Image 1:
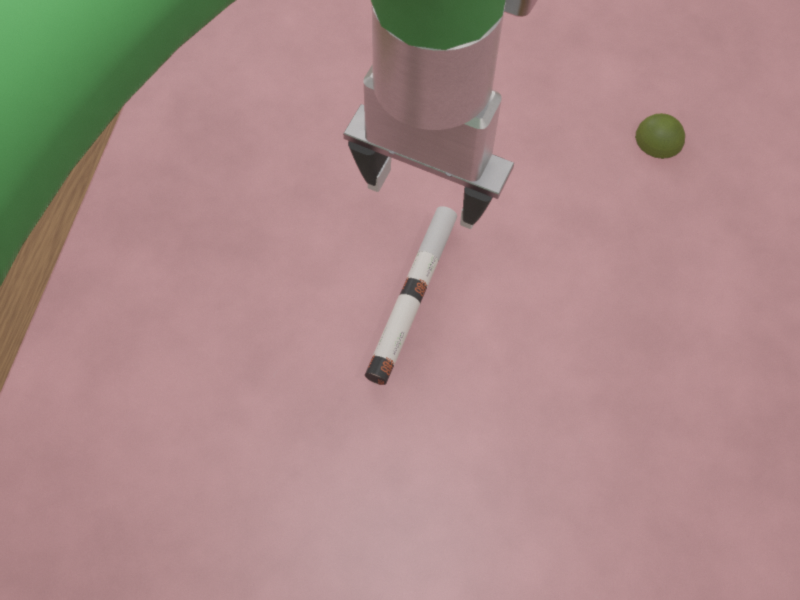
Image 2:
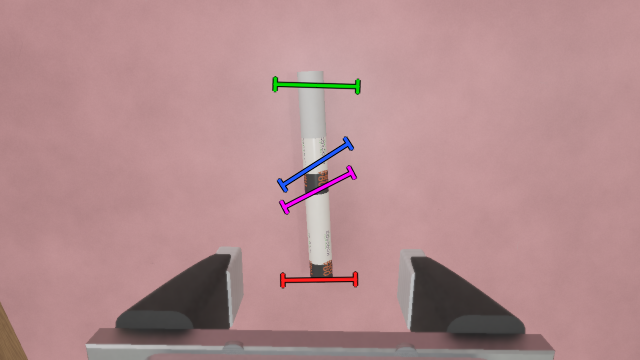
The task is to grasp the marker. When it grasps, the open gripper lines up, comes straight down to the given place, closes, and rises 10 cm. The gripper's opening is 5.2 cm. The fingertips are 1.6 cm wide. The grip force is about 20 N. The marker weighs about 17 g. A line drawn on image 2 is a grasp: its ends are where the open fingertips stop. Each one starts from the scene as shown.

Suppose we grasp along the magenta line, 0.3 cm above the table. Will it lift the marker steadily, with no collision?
Yes

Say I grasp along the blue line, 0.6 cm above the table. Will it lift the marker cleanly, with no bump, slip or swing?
Yes.
